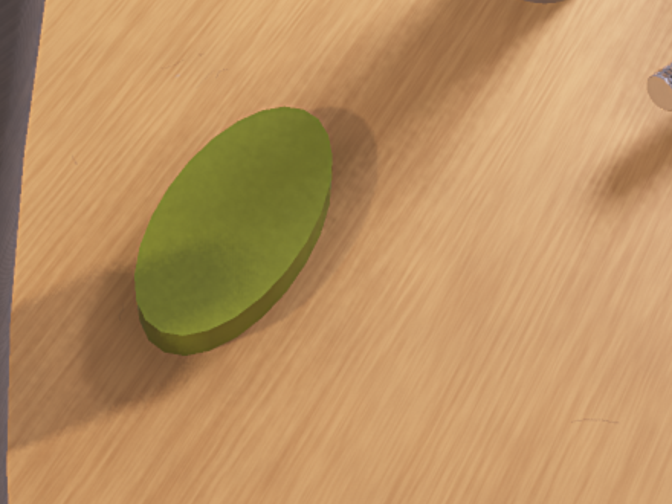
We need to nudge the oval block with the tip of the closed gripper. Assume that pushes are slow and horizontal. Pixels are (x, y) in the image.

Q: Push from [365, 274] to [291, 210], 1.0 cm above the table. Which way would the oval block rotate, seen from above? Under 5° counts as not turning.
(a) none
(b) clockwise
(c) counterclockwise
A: c
